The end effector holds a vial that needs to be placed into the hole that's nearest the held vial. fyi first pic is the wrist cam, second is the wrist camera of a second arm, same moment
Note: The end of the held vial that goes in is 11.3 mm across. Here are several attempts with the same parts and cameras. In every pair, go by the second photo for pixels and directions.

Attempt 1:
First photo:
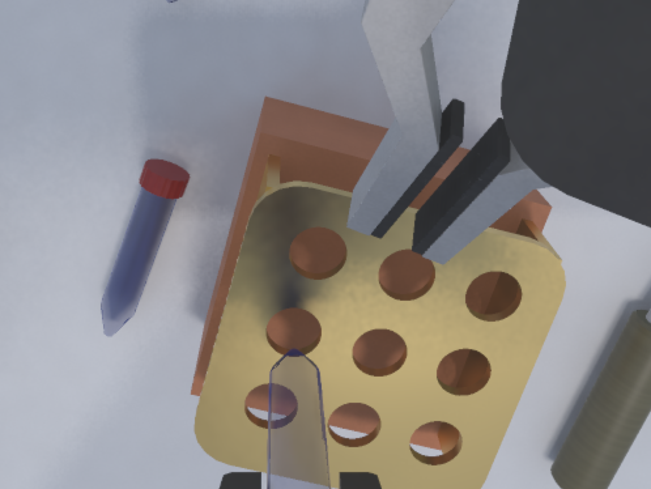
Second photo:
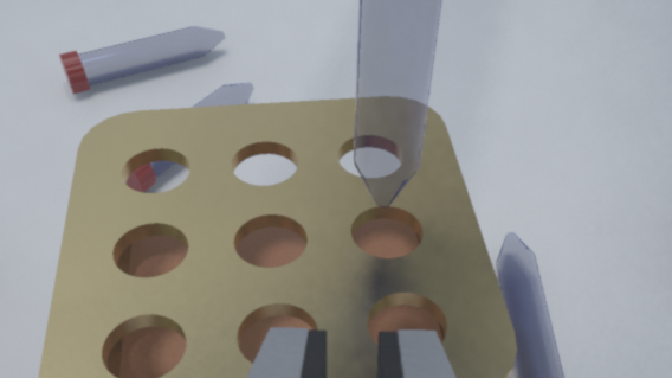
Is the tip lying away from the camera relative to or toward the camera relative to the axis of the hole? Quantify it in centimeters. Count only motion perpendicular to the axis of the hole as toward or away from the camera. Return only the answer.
Away, 0.21 cm
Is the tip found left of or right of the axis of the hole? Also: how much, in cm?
Left, 0.11 cm

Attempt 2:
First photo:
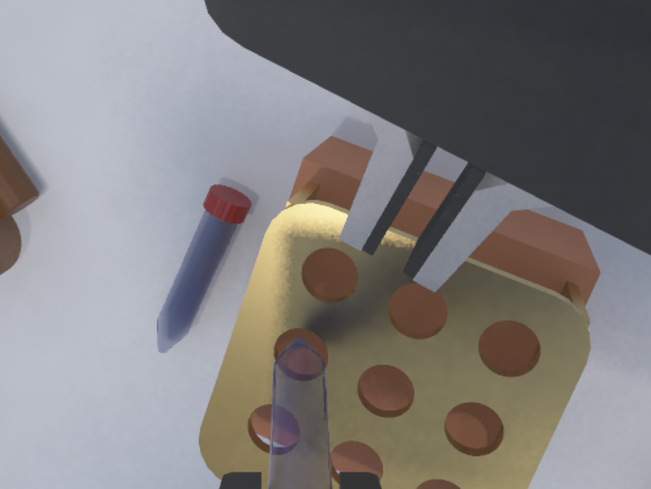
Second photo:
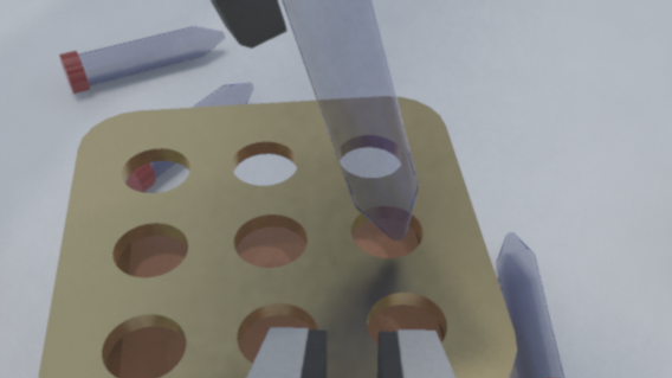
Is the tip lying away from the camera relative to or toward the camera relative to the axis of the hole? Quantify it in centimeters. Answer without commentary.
Toward, 0.43 cm
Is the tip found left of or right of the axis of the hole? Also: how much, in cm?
Right, 0.21 cm
